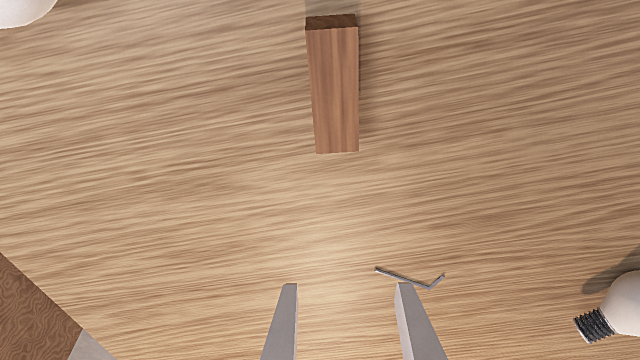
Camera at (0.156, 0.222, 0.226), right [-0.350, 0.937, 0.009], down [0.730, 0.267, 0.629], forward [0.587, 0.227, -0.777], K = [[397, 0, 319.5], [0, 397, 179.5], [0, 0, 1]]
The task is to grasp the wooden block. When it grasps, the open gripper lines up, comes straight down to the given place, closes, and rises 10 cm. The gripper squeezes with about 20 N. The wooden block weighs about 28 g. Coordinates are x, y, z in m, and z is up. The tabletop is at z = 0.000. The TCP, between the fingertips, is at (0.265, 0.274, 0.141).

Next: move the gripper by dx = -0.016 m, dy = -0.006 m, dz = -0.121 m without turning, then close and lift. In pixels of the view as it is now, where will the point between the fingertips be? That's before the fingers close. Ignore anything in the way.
(334, 91)

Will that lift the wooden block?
Yes

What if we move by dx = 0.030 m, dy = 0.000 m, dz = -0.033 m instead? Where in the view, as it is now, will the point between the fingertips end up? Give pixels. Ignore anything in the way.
(317, 267)

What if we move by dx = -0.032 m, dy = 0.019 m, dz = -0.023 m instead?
(425, 198)
